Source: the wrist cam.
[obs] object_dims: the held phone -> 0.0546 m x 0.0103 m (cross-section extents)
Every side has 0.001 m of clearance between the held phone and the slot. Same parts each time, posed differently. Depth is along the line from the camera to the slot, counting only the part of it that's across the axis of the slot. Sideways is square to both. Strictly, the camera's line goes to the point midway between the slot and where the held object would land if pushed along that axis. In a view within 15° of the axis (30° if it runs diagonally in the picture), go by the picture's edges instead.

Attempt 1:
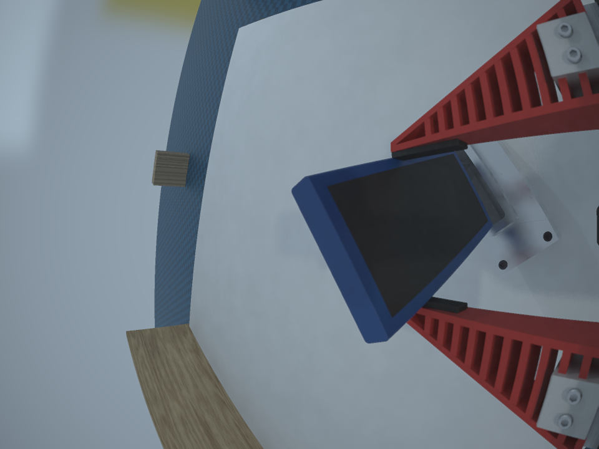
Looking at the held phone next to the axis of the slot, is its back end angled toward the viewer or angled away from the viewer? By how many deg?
Toward, 7°
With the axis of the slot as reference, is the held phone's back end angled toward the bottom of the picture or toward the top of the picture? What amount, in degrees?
Down, 14°
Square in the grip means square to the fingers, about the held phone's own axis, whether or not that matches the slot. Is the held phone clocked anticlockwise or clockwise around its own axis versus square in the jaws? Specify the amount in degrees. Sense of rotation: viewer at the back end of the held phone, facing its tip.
Anticlockwise, 22°
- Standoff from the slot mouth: 19.7 mm

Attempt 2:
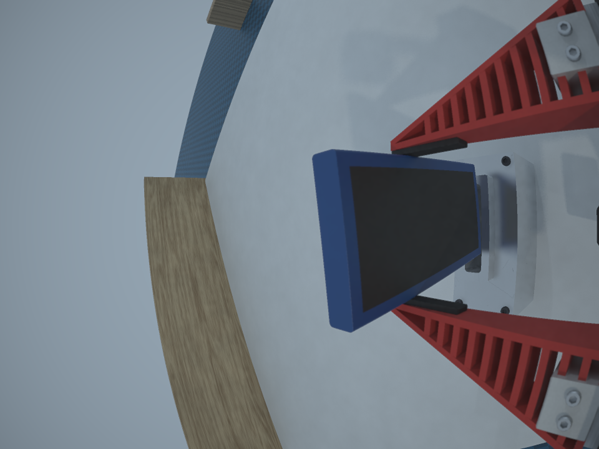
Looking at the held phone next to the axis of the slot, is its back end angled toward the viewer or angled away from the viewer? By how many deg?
Toward, 6°
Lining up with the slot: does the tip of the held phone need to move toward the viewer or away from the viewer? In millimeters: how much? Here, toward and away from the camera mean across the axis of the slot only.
Away, 3.9 mm
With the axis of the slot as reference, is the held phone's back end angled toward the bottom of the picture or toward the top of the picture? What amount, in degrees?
Down, 6°
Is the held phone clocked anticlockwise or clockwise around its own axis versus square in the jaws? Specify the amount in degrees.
Anticlockwise, 1°
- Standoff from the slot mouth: 10.8 mm

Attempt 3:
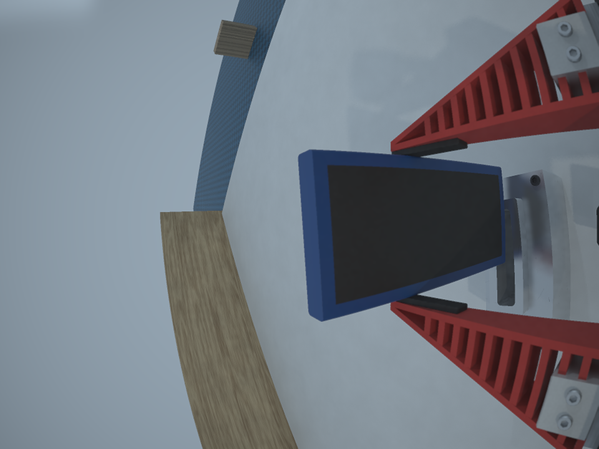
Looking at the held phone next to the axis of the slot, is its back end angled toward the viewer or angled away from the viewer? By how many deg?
Away, 4°
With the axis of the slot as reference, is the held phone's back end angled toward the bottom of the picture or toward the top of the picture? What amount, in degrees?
Down, 2°
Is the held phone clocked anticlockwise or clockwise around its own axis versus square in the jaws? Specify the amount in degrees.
0°
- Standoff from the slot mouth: 4.6 mm

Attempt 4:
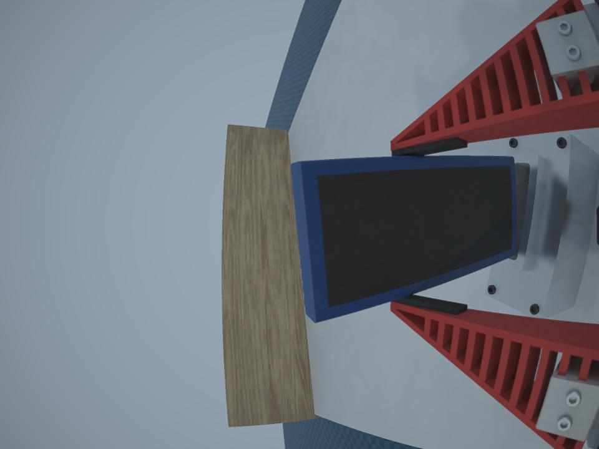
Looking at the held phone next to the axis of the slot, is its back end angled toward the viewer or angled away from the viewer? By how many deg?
Toward, 4°
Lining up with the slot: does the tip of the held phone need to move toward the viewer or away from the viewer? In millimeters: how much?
Away, 2.0 mm
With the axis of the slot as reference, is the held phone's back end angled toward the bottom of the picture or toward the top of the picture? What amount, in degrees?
Down, 10°
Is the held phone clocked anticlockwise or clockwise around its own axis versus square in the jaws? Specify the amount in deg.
Clockwise, 6°
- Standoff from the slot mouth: 12.3 mm

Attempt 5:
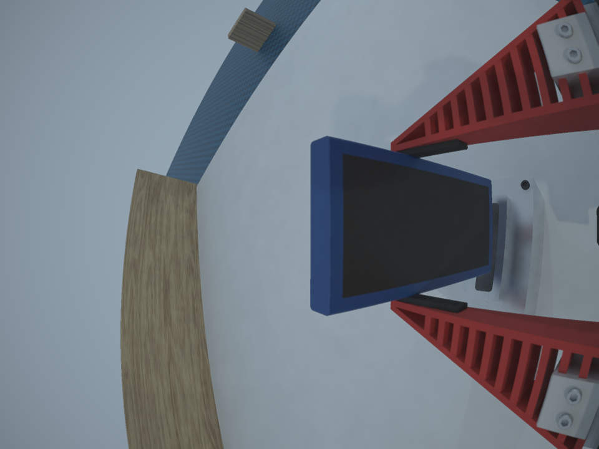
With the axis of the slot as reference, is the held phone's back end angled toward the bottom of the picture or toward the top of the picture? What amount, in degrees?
Down, 12°
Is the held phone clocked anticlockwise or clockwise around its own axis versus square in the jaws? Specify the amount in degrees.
0°
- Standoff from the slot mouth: 16.5 mm

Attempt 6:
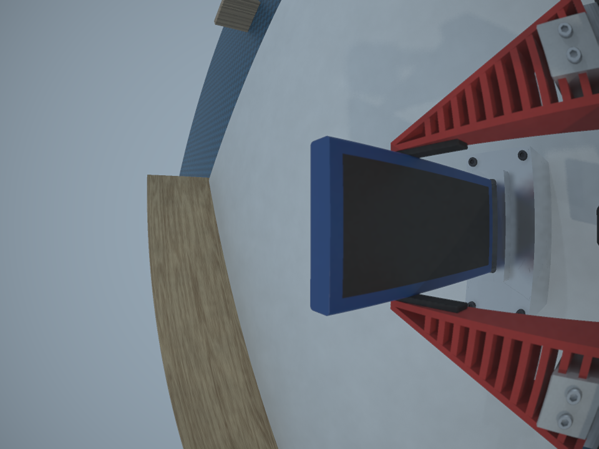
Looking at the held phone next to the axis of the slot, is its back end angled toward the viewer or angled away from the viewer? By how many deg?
0°
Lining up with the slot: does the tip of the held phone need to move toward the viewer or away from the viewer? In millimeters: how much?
0.0 mm
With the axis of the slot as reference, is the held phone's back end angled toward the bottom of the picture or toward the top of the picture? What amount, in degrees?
0°
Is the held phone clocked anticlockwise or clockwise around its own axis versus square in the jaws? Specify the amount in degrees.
0°
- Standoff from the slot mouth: 6.0 mm

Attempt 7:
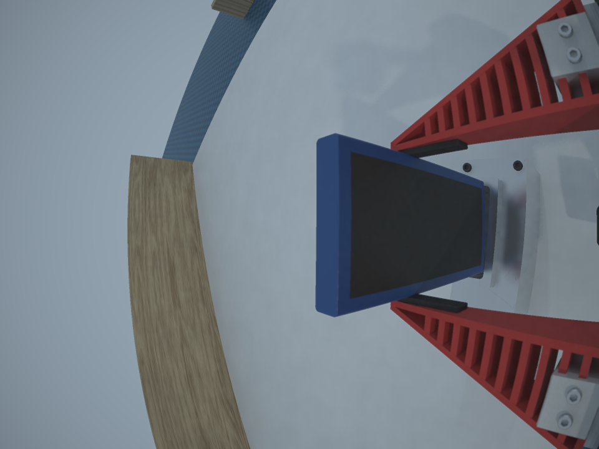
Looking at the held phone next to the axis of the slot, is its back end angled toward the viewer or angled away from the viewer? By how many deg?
0°
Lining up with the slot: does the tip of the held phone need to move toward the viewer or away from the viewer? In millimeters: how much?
0.0 mm
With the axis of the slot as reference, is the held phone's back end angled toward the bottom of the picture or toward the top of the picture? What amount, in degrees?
Down, 2°
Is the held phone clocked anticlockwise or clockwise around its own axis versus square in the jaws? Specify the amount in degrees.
0°
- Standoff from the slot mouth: 3.7 mm

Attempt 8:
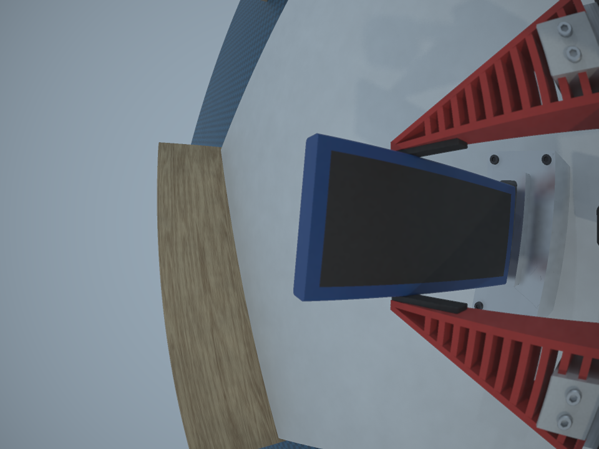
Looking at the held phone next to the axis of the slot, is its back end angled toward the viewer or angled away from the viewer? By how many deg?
Away, 9°
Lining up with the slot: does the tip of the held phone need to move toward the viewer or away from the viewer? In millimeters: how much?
Away, 3.5 mm
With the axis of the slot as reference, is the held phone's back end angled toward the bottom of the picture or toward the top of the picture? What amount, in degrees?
Up, 4°
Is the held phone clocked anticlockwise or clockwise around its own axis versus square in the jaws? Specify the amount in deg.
Clockwise, 4°
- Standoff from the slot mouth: 8.8 mm
